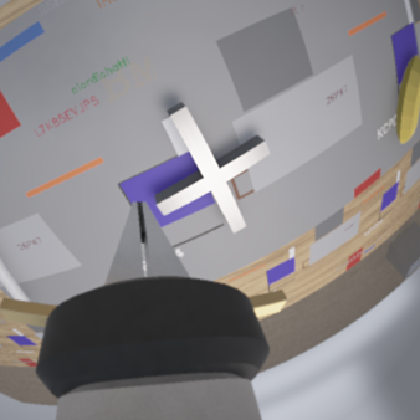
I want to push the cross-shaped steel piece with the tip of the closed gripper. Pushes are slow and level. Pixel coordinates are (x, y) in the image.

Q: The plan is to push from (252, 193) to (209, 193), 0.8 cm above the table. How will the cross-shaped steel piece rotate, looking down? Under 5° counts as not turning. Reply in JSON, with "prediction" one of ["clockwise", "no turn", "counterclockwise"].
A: {"prediction": "clockwise"}

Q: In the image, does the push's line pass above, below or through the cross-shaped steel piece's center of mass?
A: Below it

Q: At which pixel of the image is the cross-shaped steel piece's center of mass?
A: (212, 175)

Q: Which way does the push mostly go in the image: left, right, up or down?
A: left
